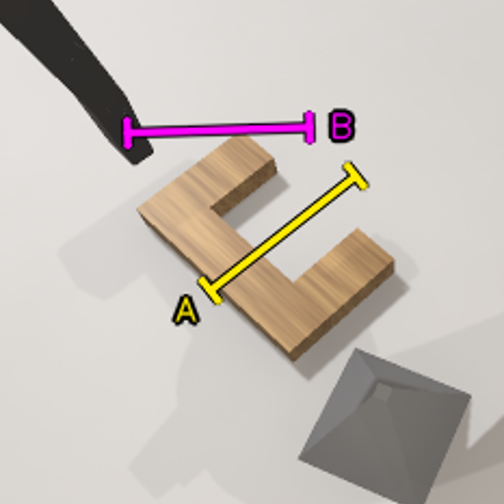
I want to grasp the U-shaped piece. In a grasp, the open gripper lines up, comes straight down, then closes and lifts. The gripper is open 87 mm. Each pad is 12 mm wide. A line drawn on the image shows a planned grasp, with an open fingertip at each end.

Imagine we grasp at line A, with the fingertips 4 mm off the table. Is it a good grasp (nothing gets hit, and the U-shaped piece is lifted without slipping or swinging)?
Yes.
